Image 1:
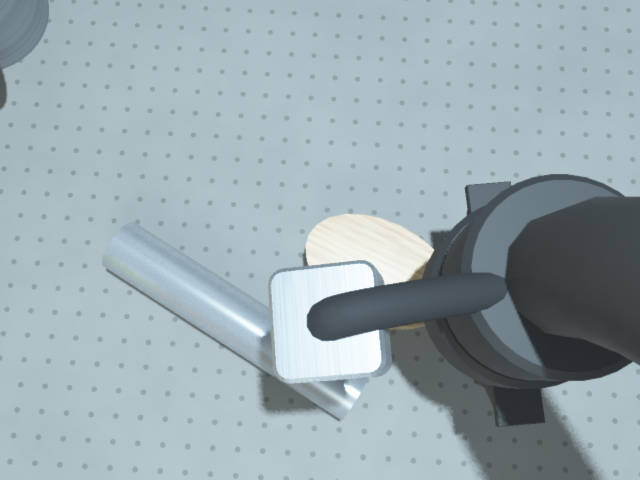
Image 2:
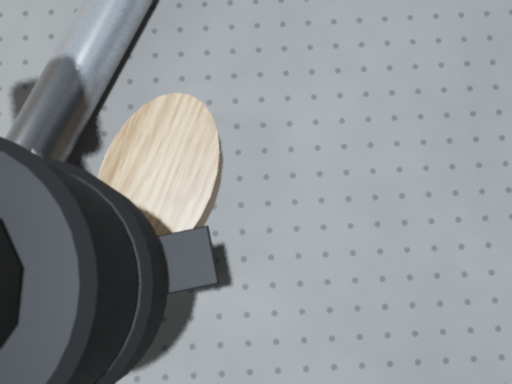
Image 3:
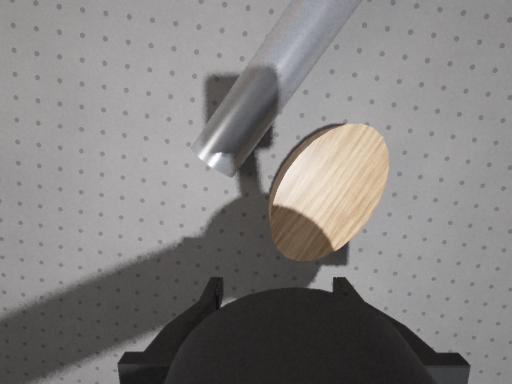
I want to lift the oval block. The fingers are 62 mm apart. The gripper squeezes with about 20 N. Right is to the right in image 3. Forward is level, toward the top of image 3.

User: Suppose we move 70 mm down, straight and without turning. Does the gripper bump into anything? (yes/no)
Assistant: yes

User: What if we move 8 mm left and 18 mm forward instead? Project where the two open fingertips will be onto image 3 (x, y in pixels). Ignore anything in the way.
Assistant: (207, 255) and (319, 255)

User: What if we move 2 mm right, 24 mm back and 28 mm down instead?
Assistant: (232, 295) and (321, 295)

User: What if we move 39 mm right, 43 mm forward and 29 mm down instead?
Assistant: (287, 201) and (383, 200)

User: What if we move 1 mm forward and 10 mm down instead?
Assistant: (225, 275) and (327, 275)

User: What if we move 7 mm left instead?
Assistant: (211, 285) and (320, 285)

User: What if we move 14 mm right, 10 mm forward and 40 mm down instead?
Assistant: (250, 242) and (337, 242)
